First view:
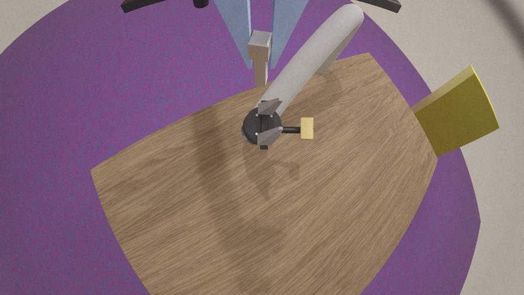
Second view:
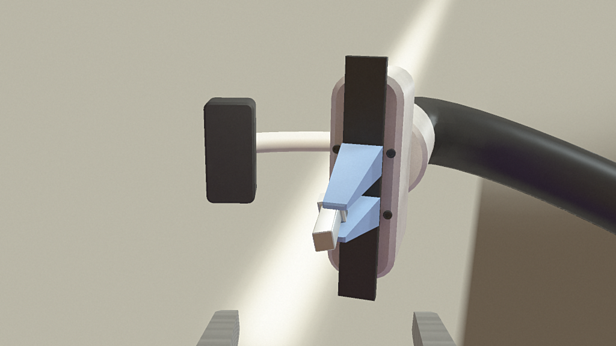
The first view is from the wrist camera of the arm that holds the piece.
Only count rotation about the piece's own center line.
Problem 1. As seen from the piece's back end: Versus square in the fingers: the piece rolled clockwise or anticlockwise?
clockwise

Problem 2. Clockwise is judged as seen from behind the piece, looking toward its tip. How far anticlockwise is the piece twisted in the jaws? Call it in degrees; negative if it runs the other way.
-12
